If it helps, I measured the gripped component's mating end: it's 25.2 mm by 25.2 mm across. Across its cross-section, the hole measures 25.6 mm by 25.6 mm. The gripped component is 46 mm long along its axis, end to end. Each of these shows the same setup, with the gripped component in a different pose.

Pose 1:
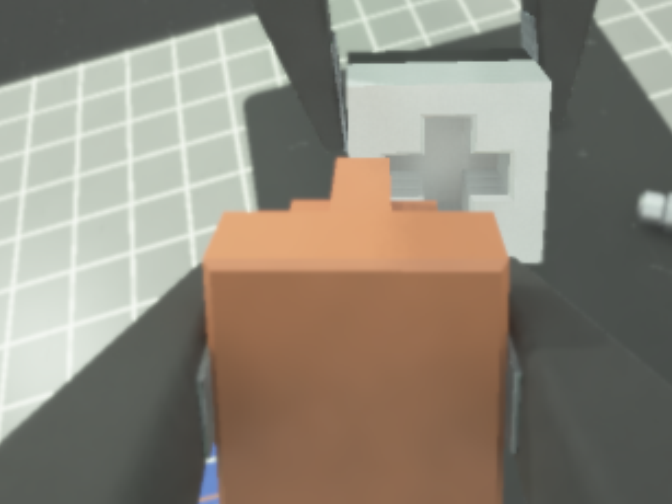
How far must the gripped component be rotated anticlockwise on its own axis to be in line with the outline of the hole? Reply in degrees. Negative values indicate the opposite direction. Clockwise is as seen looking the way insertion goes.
0
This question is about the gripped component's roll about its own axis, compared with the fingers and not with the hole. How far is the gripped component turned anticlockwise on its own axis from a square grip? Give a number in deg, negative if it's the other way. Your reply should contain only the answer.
0
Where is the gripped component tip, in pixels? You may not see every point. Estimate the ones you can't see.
(364, 224)
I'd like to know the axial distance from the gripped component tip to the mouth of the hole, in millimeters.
22.3 mm

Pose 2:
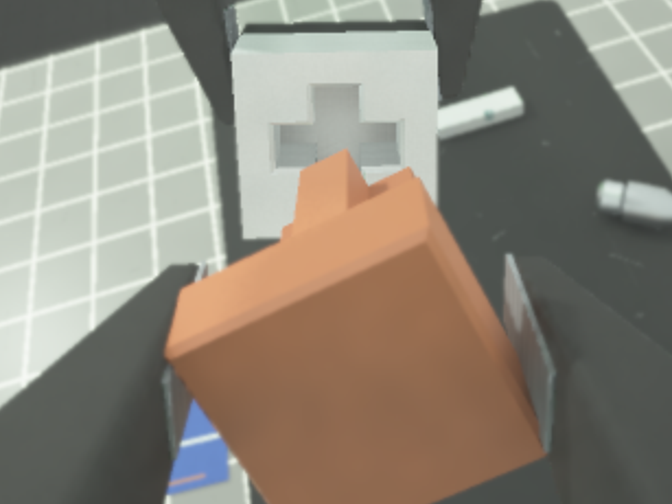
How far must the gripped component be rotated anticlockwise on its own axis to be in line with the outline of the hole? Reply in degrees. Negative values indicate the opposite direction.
-27
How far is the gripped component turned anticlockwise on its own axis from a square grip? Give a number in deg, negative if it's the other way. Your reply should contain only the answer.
27
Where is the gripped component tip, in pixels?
(357, 217)
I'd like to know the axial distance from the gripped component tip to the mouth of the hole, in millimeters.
22.2 mm

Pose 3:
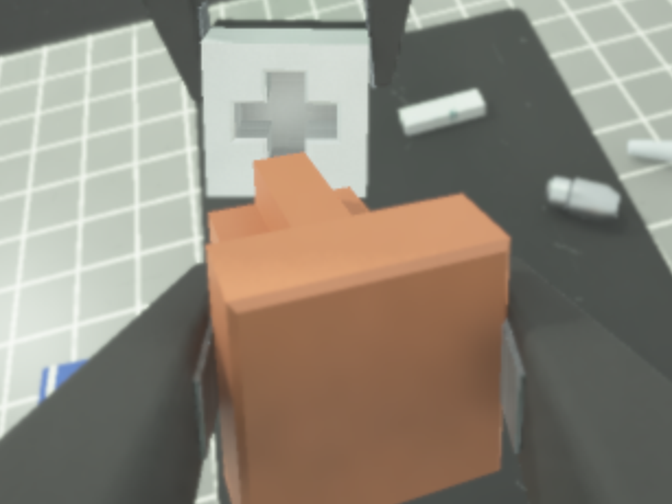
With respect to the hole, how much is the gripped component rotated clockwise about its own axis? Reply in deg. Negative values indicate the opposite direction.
-2
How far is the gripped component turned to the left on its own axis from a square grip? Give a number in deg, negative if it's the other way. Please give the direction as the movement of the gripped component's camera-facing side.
0
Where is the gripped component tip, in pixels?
(282, 222)
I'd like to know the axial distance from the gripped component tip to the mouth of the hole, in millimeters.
57.3 mm
